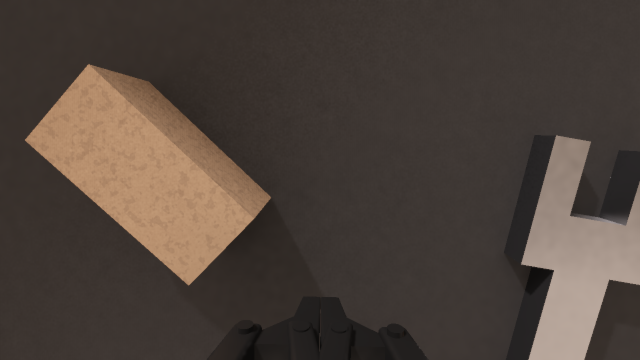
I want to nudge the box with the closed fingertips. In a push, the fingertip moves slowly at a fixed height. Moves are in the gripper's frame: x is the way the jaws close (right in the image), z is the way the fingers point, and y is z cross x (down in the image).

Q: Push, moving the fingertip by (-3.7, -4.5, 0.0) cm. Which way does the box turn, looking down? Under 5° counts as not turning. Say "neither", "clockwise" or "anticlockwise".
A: anticlockwise
